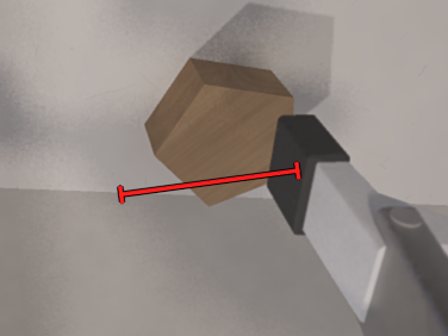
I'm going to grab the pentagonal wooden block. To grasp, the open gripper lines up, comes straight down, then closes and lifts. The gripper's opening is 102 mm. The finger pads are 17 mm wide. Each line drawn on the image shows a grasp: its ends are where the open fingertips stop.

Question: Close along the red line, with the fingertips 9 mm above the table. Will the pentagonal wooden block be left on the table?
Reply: Yes.
